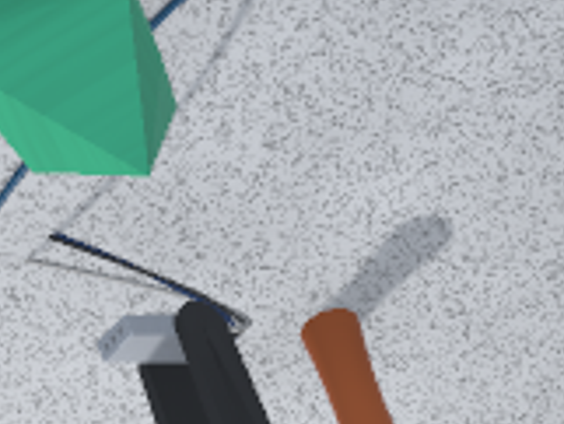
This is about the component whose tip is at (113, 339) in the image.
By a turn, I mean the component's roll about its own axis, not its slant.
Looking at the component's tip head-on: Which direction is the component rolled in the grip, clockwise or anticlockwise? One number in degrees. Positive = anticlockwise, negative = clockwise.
-6
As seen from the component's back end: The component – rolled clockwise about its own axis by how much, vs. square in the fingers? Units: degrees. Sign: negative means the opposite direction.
-6
